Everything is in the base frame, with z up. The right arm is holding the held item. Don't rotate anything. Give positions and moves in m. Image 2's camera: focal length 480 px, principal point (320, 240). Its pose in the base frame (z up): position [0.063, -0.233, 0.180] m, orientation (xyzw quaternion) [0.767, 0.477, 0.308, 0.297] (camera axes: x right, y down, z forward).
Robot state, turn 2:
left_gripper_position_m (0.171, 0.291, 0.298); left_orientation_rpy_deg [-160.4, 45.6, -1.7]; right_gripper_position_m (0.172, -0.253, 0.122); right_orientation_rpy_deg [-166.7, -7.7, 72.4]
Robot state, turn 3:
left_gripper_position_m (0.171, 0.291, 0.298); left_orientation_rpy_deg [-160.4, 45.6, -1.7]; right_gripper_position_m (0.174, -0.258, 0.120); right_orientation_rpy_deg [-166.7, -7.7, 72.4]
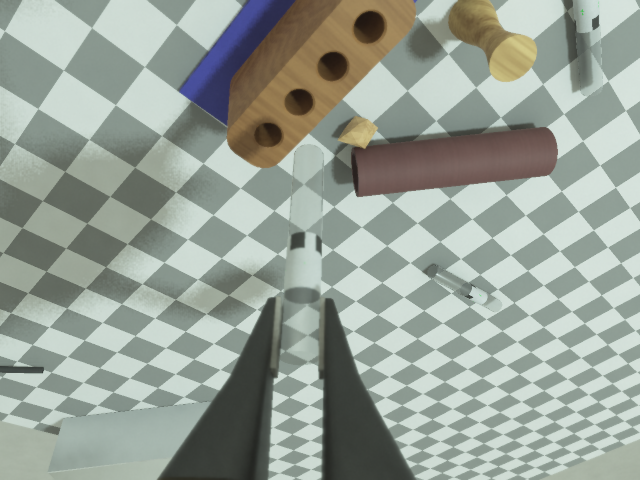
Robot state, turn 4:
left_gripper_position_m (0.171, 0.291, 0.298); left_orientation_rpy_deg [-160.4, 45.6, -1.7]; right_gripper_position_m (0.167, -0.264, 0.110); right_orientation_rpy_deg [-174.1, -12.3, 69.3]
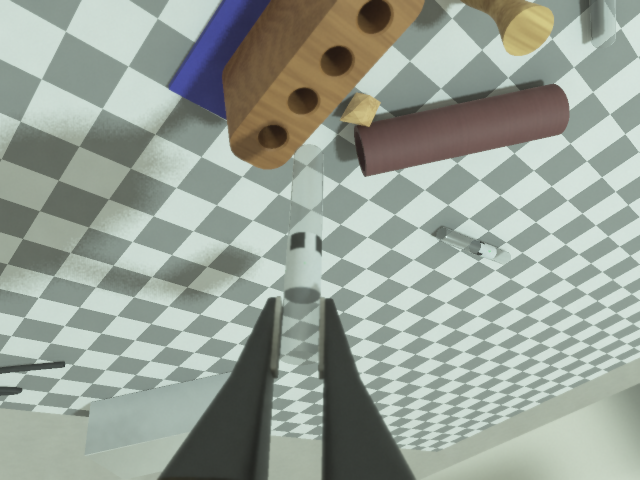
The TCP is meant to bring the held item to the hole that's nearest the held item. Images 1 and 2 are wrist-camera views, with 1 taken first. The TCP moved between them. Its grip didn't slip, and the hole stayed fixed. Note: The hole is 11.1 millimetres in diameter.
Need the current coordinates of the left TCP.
(0.171, 0.291, 0.298)
